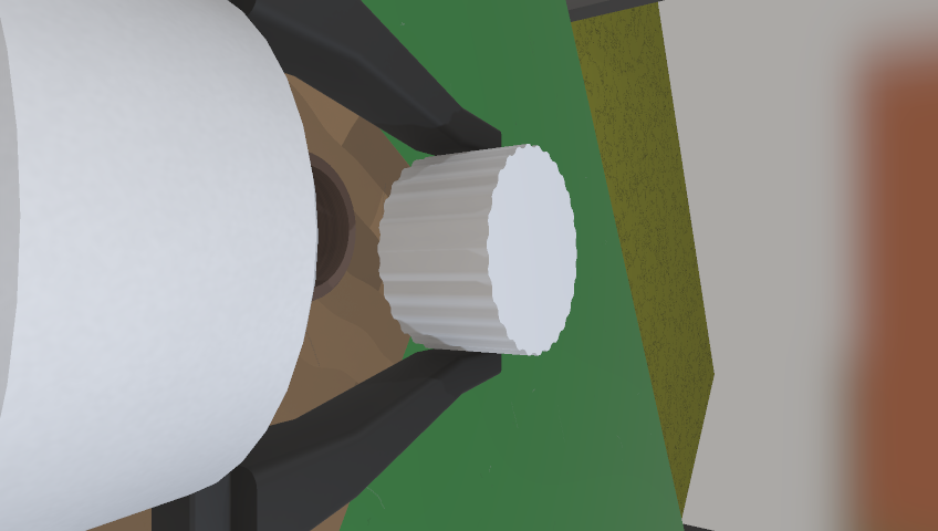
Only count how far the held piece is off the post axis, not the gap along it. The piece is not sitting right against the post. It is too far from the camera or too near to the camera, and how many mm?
Too far from the camera, by 9.3 mm.
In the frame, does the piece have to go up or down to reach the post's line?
It has to go up in the frame.
